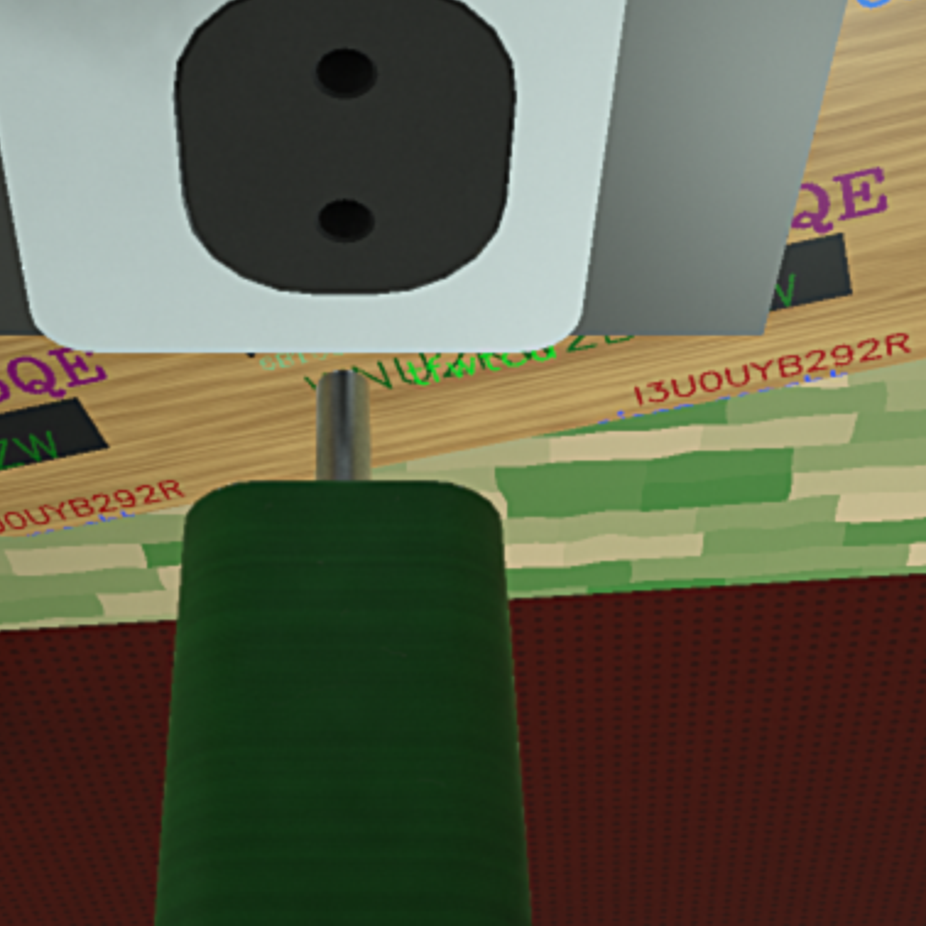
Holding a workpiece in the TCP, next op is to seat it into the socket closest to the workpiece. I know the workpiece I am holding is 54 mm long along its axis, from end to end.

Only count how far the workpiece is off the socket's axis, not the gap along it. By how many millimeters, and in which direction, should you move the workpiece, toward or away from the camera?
4.4 mm toward the camera
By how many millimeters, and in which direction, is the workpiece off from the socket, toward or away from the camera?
4.4 mm away from the camera
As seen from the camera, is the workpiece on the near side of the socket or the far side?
far
